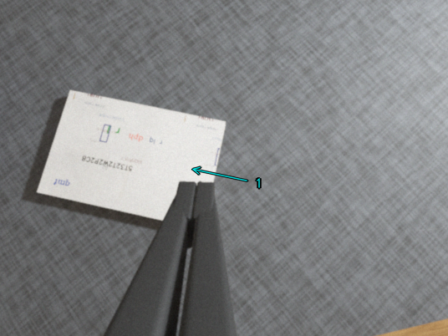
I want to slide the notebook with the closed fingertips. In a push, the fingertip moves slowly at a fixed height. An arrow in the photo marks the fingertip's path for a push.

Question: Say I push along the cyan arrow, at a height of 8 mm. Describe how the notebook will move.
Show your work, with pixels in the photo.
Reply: The push goes from [247, 180] to [193, 169].
In the photo, it goes mostly left.
The center of mass is at [135, 157].
The push's line passes through the center of mass.
Pushing left, through the center of mass, slides it with almost no turn.
Answer: It slides along with almost no turn.
